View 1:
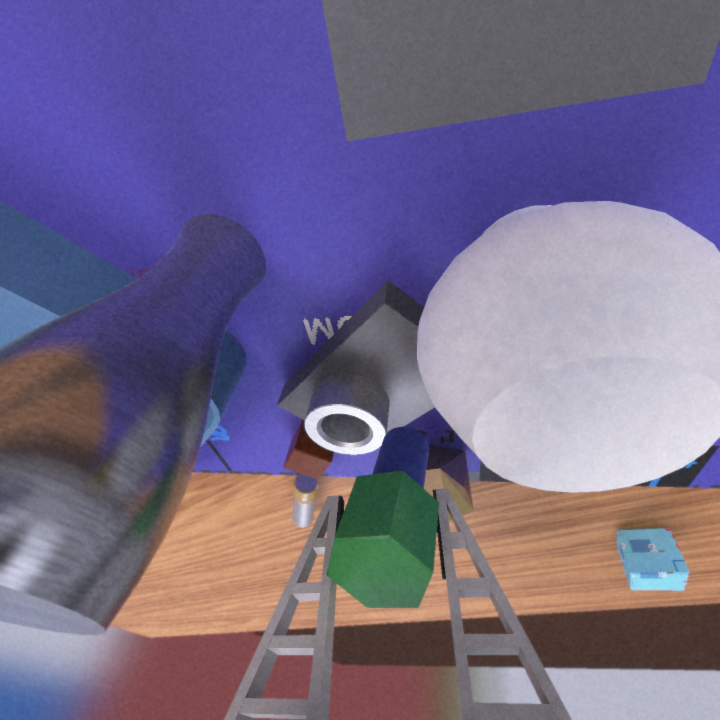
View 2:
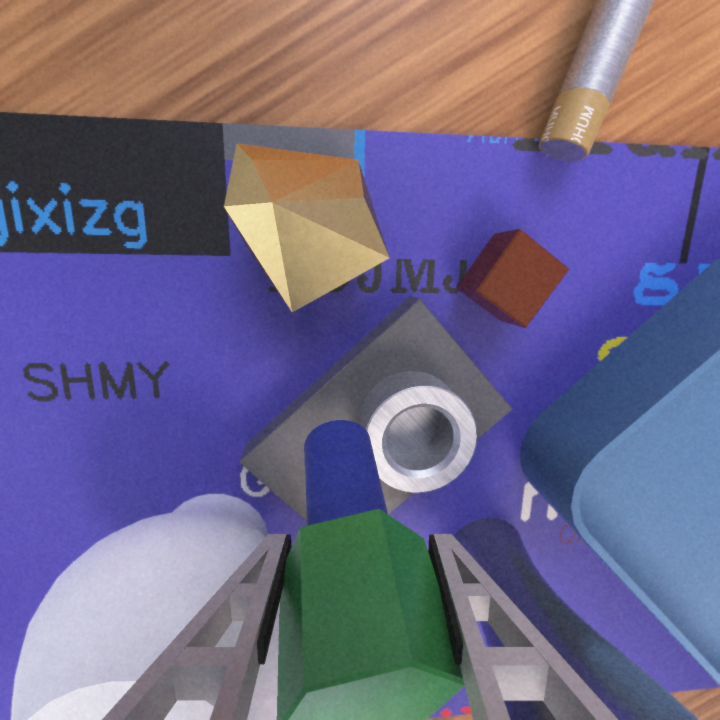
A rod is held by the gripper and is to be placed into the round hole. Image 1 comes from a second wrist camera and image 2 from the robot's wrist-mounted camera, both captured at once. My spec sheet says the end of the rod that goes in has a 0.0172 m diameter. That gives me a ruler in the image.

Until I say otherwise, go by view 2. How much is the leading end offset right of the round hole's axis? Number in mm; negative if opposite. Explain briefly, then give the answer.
Leading end at [337, 445], round hole at [421, 441]
Gap along the axis ≈ 4.9 mm
Pushed straight in, it lands at [336, 437]
Its miss has a component of 78.5 px left
Scale that way ≈ 3.64 px/mm
Offset = 78.5 / 3.64 = 21.6 mm
=> -21.6
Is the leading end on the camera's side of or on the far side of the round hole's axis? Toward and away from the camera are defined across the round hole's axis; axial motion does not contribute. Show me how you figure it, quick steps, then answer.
View 2: leading end at [337, 445], round hole at [421, 441]
View 1: leading end at [405, 446], round hole at [344, 431]
Let g be the gap along the axis, d the offset away from view 2's camera, and s the offset to the right in view 2
s ≈ -21.6 mm
In view 2 it looks -9.8 mm out along the axis: 0.49 g + 0.86 d + 0.17 s = -9.8
In view 1 it looks 1.0 mm out along the axis: 0.82 g - 0.45 d + 0.35 s = 1.0
Solving: g = 5.0 mm, d = -10.0 mm
=> camera's side
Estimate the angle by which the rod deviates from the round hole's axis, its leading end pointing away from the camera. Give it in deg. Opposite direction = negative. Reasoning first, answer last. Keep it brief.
If it were straight, the rod would be seen about 26° from end-on
It's seen about 46° from end-on
Its rear end leans 46 - 26 = 20° away from the camera, so its leading end points towards the camera
=> -20
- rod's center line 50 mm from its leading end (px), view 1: [379, 564]
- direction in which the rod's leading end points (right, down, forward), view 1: [0.24, -0.41, 0.88]
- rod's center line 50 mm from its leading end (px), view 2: [369, 681]
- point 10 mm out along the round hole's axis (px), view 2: [431, 458]
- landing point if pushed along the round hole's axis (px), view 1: [406, 435]
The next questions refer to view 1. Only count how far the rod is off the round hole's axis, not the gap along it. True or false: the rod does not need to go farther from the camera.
False
